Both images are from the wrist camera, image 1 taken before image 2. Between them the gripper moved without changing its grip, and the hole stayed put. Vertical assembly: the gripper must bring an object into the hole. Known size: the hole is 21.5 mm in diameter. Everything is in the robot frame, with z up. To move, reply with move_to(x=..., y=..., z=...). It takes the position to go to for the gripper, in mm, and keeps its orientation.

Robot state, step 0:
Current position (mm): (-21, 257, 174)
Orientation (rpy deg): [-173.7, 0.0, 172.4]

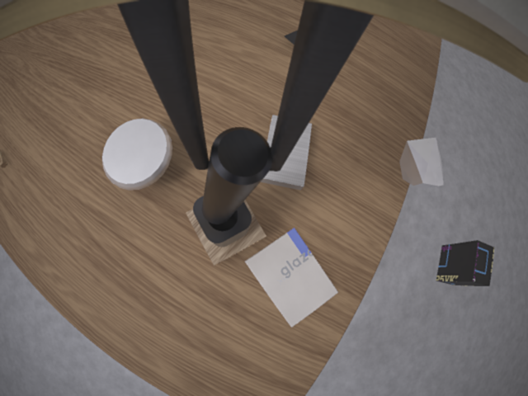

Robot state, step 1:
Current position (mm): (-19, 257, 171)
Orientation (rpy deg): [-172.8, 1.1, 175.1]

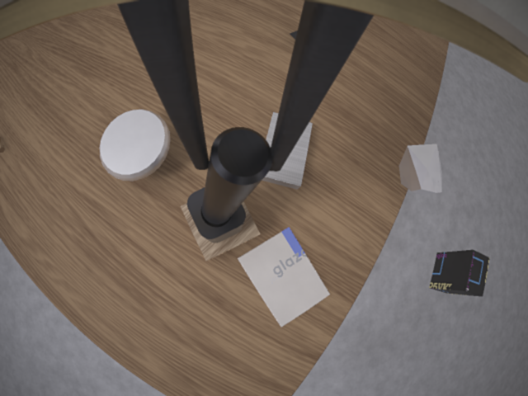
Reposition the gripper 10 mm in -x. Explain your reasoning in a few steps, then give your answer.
Now at (-19, 257, 171)
Move by (-10, 0, 0)
x: -19 - 10 = -29
y: 257 + 0 = 257
z: 171 + 0 = 171
Answer: move_to(x=-29, y=257, z=171)
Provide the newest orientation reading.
[-172.8, 1.1, 175.1]
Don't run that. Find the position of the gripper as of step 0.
(-21, 257, 174)
